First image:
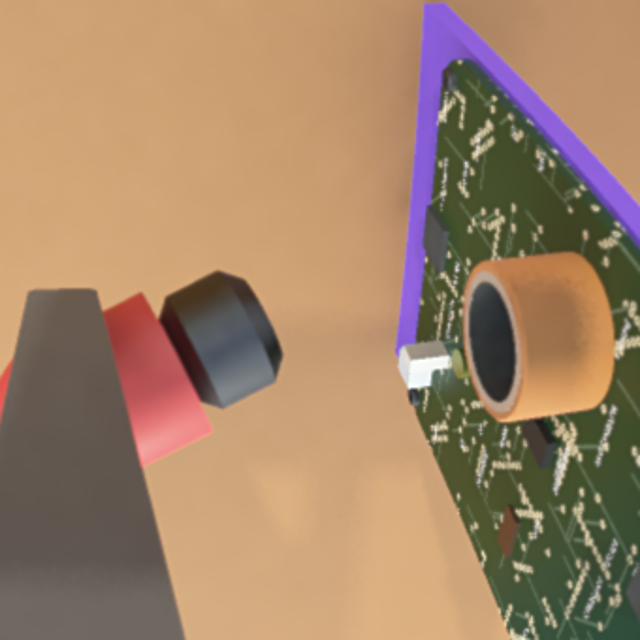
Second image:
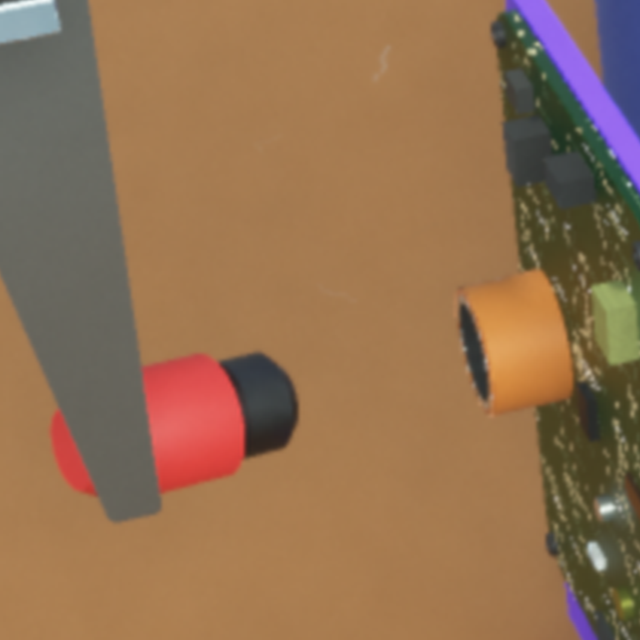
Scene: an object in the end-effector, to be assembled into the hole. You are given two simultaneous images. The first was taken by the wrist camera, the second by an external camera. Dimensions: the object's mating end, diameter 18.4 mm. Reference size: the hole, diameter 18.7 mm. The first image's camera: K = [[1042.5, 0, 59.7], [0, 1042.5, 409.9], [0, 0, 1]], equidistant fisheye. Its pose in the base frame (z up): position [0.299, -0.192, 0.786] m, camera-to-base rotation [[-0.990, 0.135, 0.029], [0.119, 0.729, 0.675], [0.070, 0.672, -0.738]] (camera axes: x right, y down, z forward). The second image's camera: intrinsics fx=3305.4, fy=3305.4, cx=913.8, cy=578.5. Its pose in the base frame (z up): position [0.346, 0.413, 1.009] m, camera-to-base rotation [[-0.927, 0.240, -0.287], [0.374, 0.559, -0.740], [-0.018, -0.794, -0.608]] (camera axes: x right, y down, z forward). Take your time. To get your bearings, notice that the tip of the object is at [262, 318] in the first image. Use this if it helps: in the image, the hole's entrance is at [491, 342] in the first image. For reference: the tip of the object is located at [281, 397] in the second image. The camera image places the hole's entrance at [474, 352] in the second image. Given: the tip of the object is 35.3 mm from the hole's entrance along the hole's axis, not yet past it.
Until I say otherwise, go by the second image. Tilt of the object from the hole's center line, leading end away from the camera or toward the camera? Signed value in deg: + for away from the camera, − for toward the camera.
20
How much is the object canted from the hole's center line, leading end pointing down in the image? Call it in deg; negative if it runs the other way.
-1
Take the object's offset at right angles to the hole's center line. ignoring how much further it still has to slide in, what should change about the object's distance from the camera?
make it closer
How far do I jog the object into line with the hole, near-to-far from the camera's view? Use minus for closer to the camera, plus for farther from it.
-8 mm
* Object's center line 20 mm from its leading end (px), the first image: [140, 380]
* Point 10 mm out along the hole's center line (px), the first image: [431, 350]
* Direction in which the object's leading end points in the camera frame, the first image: [0.89, -0.45, -0.10]
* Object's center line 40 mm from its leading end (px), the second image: [81, 447]
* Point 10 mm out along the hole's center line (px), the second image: [421, 364]
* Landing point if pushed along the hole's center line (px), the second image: [467, 355]
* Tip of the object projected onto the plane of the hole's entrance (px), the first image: [486, 290]
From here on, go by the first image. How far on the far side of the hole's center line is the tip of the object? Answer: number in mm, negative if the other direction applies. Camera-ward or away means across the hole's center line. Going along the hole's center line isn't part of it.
-1
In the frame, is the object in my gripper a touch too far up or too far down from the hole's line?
up
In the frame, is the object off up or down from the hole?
up
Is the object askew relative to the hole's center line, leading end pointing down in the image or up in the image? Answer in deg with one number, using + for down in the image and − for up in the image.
-19
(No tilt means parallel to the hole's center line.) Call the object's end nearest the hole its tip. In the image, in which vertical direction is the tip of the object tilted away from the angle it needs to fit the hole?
Up
